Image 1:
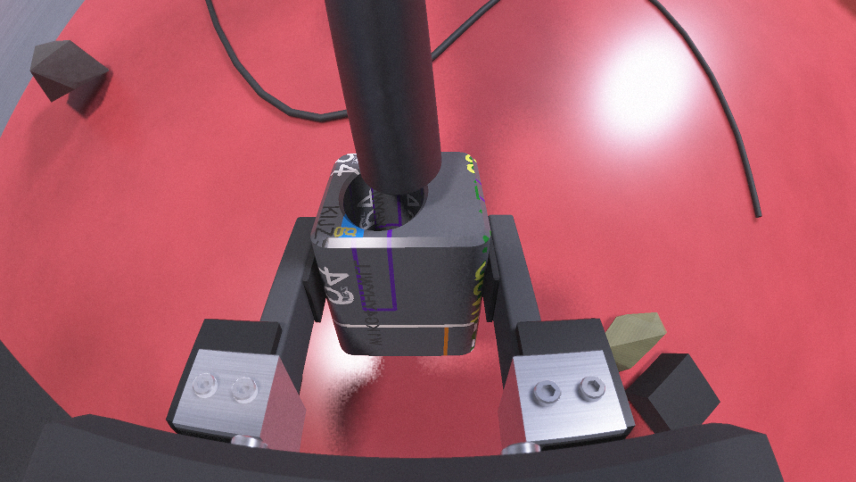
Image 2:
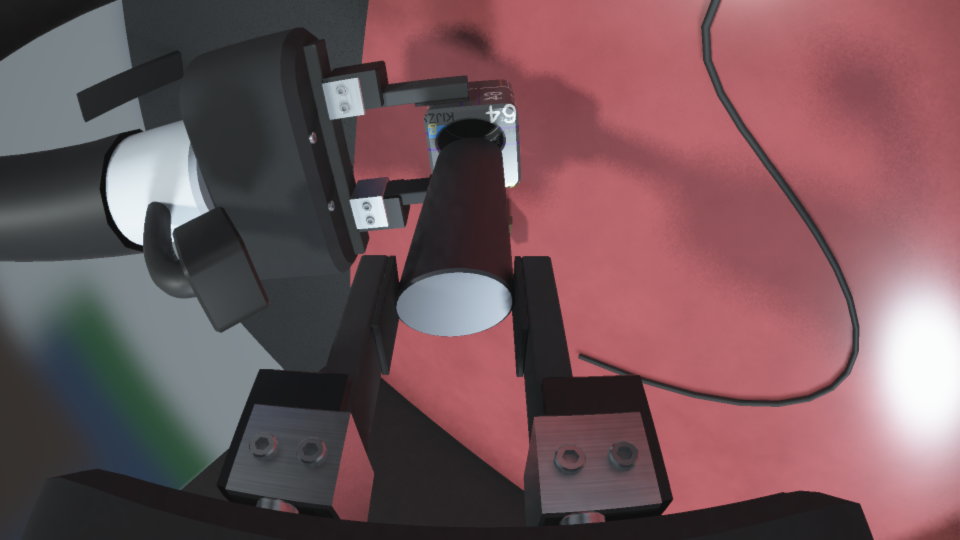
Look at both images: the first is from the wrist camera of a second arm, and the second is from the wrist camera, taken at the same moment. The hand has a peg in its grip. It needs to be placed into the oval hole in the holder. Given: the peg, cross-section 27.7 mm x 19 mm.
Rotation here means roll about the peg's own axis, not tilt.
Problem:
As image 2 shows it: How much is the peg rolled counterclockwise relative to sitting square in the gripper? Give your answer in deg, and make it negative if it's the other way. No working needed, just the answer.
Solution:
+10

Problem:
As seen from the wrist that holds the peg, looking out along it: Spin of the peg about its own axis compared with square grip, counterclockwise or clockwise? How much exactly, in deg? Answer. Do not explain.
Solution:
10° counterclockwise

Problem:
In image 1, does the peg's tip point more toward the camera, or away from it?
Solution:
Away

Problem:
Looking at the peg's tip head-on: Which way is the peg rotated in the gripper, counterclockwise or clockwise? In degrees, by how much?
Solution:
10° clockwise
